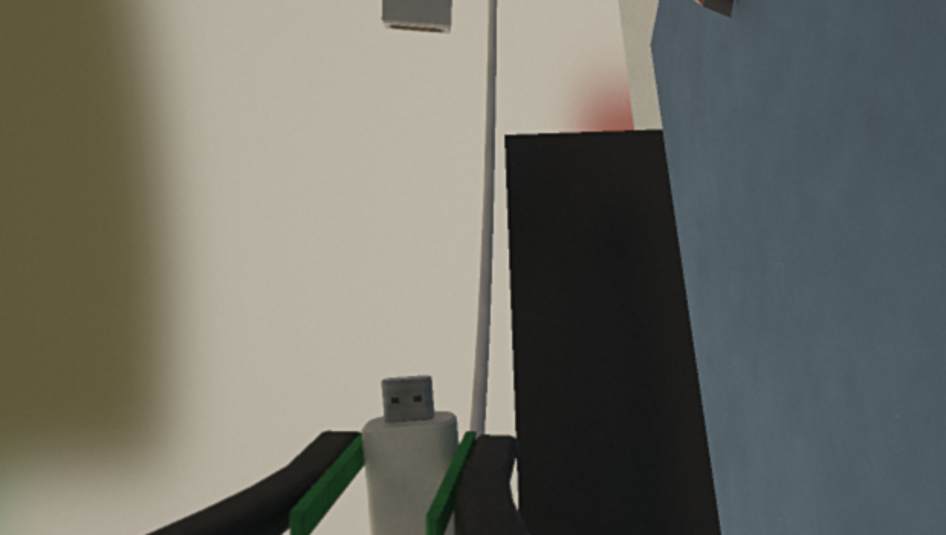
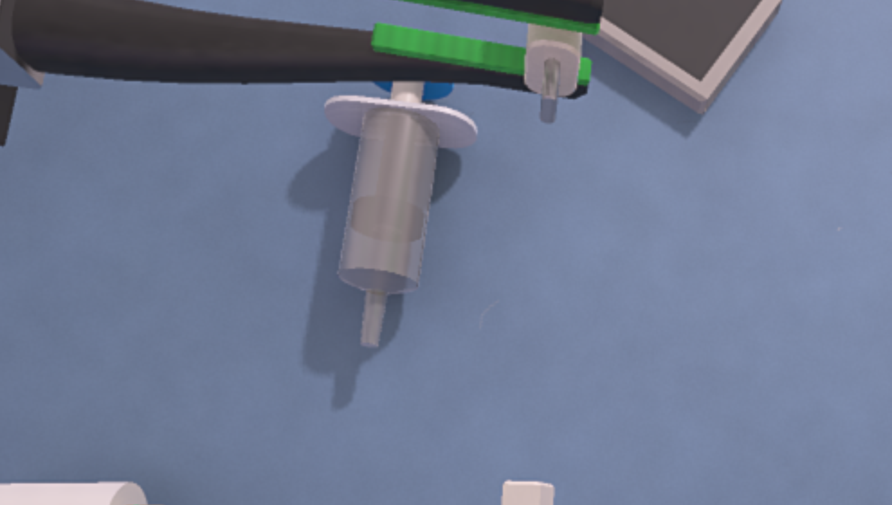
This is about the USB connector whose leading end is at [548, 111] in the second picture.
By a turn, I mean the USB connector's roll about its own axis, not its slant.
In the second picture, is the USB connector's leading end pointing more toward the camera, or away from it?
toward
